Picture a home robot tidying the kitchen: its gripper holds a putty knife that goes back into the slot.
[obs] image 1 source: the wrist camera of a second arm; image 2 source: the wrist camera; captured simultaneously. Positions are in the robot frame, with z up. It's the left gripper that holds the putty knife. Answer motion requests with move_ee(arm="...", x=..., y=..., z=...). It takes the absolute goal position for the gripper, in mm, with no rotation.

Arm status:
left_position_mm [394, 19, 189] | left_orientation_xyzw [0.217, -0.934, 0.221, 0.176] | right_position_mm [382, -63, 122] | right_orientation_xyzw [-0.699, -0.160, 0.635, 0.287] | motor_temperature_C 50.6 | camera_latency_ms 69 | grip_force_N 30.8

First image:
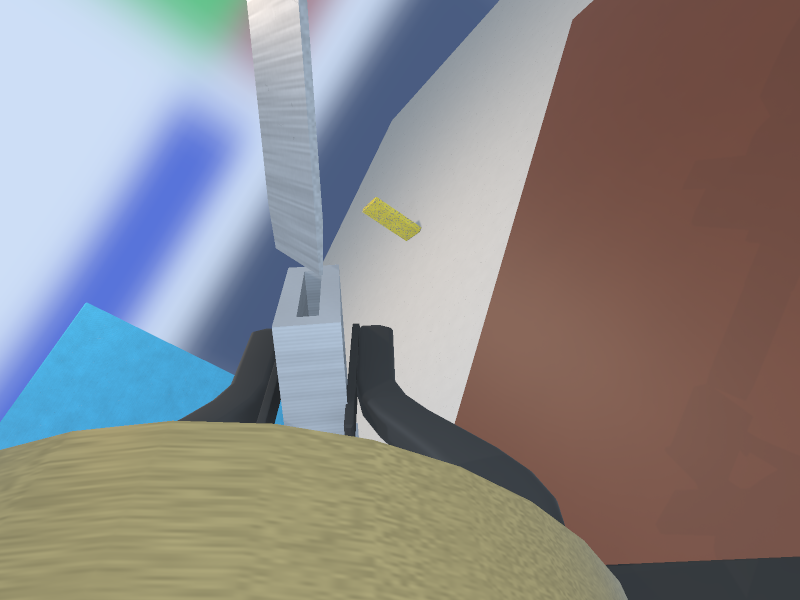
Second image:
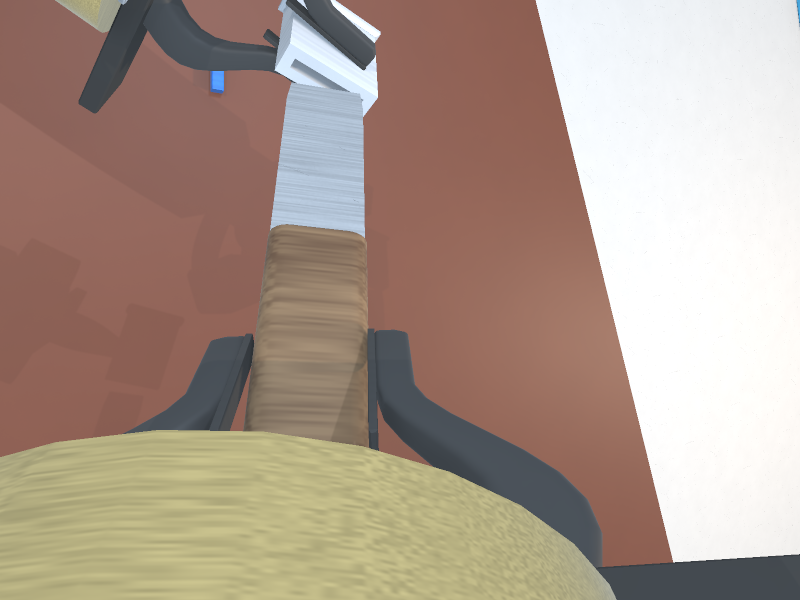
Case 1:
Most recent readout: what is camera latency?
69 ms
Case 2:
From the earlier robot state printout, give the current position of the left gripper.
[394, 19, 189]
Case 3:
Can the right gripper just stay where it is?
move_ee(arm="right", x=382, y=-63, z=122)
